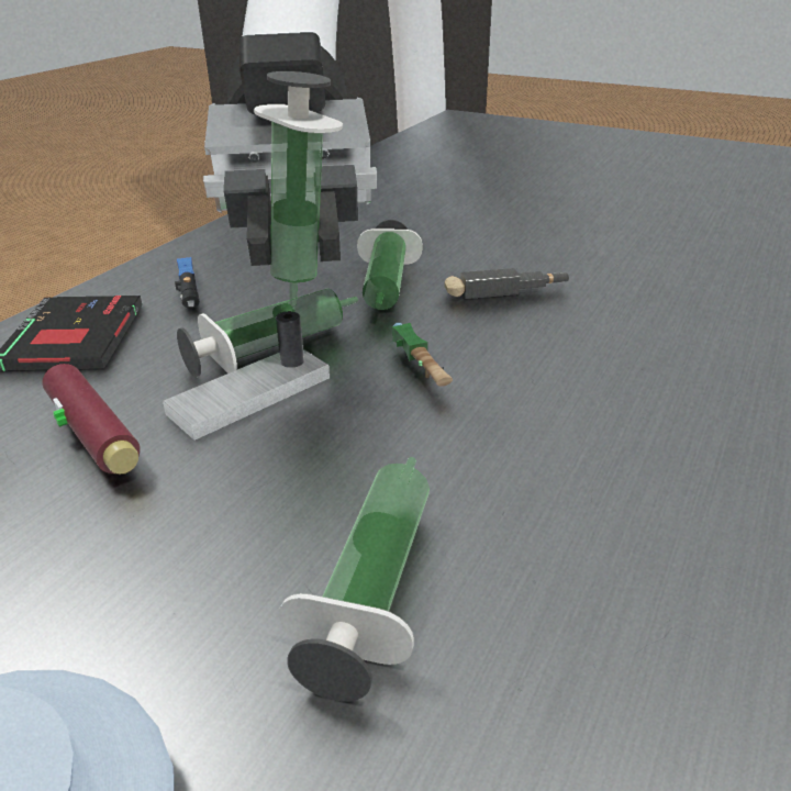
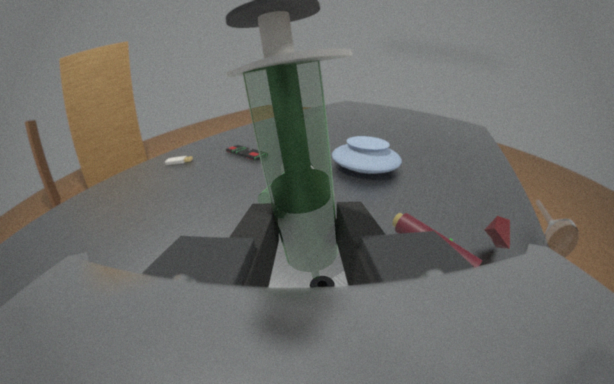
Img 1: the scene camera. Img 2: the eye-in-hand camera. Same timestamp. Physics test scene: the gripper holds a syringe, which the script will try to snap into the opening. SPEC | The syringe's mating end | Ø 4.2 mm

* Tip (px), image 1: (293, 304)
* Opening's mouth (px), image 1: (287, 316)
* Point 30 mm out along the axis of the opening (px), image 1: (281, 258)
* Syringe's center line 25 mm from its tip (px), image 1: (294, 254)
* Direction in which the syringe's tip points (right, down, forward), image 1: [-0.10, 0.84, 0.53]
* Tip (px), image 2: (315, 276)
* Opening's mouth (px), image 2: (322, 284)
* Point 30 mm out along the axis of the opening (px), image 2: (324, 236)
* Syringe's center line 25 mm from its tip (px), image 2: (308, 234)
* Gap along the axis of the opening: 6 mm
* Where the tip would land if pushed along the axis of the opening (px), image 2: (315, 284)
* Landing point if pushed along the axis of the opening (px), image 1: (294, 316)
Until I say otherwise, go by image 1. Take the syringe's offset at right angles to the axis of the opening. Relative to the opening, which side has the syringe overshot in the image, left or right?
Right
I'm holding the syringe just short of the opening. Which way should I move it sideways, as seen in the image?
Left.
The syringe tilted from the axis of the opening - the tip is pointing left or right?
Left
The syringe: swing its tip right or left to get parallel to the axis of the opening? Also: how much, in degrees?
Right, 6.5°
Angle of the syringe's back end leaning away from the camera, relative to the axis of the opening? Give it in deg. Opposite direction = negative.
0.2
